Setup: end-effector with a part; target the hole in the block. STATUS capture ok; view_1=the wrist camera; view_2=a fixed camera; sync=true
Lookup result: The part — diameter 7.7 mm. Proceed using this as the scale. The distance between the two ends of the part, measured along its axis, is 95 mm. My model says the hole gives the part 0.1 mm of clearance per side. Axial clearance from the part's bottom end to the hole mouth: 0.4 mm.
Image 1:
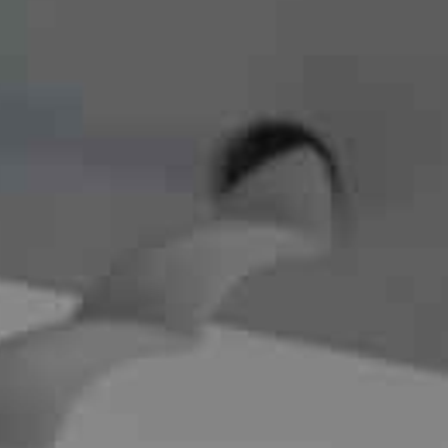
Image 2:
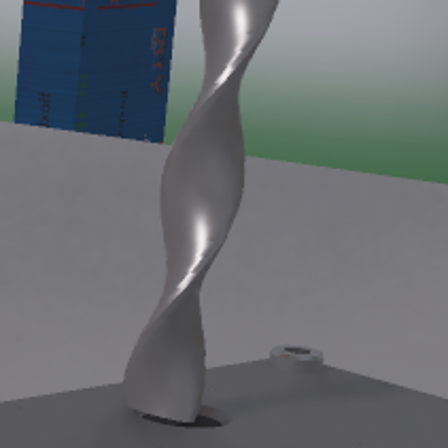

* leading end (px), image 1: (309, 196)
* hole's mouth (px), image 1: (272, 180)
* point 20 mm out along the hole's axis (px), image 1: (167, 284)
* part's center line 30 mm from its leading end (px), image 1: (107, 341)
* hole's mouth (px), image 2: (183, 414)
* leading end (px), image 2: (158, 412)
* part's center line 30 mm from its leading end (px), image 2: (218, 100)
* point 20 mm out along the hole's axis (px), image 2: (204, 209)
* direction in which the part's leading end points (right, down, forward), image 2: [-0.16, 0.96, 0.22]
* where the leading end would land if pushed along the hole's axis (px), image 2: (157, 416)
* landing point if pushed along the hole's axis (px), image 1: (311, 194)
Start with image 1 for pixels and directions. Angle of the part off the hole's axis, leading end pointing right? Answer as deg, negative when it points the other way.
5.6
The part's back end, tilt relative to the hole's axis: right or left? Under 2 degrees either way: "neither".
left
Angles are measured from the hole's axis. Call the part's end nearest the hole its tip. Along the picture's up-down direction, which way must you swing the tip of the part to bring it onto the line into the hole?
Upward
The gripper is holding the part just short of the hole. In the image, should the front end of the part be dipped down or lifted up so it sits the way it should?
up
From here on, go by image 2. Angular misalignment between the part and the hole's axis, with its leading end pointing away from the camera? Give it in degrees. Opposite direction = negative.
-2.8
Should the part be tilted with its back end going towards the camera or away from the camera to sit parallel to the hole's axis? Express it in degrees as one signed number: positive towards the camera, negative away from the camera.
2.8
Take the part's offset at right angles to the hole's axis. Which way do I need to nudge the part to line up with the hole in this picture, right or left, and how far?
Right, 2.4 mm
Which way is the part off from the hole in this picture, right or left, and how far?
Left, 2.4 mm
